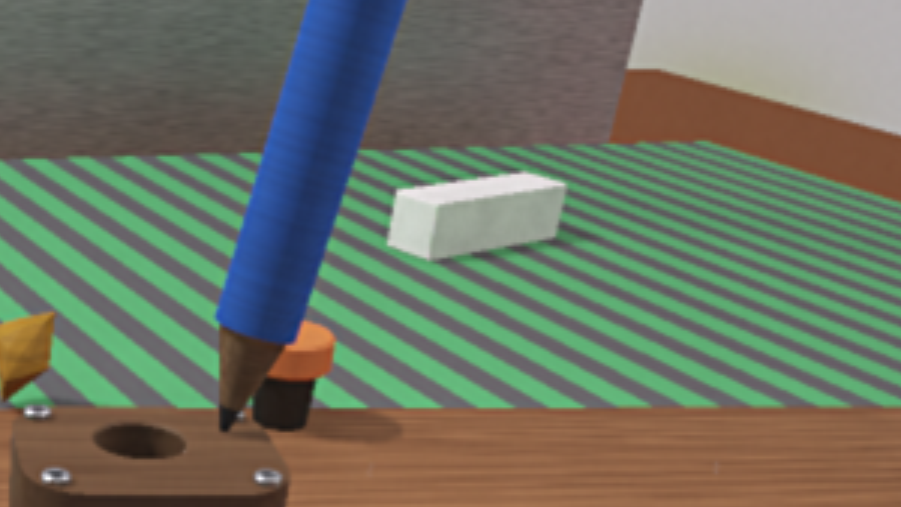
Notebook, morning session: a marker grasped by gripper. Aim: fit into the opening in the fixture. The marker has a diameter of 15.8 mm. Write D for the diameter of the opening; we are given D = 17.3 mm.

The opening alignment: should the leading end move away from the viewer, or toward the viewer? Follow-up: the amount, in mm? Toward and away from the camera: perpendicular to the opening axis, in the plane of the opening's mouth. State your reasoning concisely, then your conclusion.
Leading end at (223, 431), opening at (140, 439)
Gap along the axis ≈ 0.3 mm
Pushed straight in, it lands at (223, 432)
Its miss has a component of 15.2 px away from the viewer
Scale that way ≈ 2.02 px/mm
Offset = 15.2 / 2.02 = 7.5 mm
Answer: Toward, 7.5 mm
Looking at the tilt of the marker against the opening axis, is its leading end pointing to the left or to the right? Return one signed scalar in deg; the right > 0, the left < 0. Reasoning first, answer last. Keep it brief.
Leading end at (223, 431)
50 mm back along its center line: (307, 162)
If it were straight, that would be at (256, 158)
The difference has a component of 52.0 px to the right
At about 5.75 px/mm, that's 52.0 / 5.75 = 9.0 mm
Its top leans asin(9.0 / 50) = 10° that way, so its leading end points to the left
Answer: -10
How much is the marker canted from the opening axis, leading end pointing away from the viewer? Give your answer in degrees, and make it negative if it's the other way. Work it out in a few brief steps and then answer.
If it were straight, the marker would be seen about 68° from end-on
It's seen about 76° from end-on
Its top leans 76 - 68 = 8° away from the viewer, so its leading end points toward the viewer
Answer: -8
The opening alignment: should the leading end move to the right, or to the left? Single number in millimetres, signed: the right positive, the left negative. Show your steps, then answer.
Leading end at (223, 431), opening at (140, 439)
Gap along the axis ≈ 0.3 mm
Pushed straight in, it lands at (223, 432)
Its miss has a component of 81.8 px to the right
Scale that way ≈ 5.3 px/mm
Offset = 81.8 / 5.3 = 15.4 mm
Answer: -15.4
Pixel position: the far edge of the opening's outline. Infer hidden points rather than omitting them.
(143, 422)
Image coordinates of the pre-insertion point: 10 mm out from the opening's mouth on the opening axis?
(145, 388)
